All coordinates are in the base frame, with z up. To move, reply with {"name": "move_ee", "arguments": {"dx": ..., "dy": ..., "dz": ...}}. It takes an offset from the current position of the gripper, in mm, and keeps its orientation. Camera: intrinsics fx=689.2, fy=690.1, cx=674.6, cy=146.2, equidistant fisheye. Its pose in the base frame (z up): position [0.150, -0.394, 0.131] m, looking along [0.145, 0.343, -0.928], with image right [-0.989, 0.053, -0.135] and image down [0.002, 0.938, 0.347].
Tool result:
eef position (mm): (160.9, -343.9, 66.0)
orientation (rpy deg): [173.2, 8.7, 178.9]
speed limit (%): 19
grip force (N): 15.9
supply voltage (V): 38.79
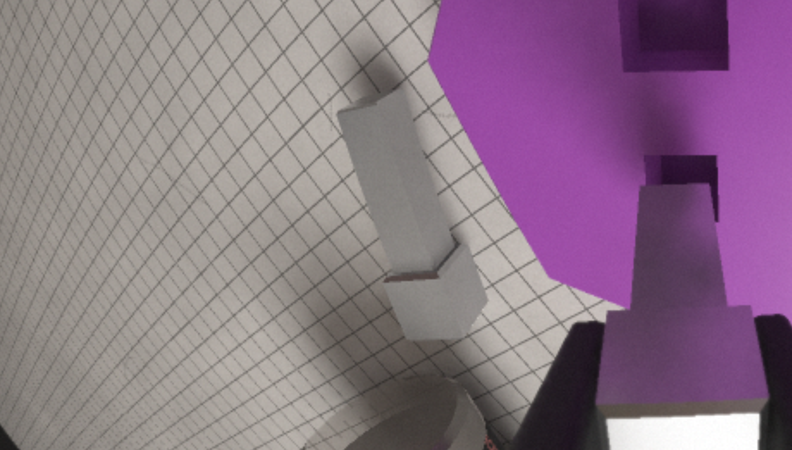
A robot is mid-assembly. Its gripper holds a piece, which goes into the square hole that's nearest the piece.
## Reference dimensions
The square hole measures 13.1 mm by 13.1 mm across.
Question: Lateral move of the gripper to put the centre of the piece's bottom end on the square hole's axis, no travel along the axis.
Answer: {"name": "move_ee", "arguments": {"dx": 0.0, "dy": -0.6, "dz": 0.0}}
